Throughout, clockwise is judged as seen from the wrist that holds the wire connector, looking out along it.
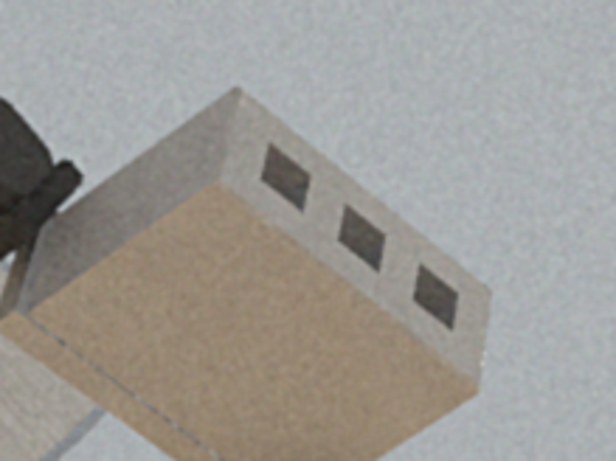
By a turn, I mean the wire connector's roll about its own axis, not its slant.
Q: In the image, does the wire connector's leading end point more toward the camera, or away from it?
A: toward

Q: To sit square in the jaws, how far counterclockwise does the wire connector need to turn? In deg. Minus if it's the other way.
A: 19
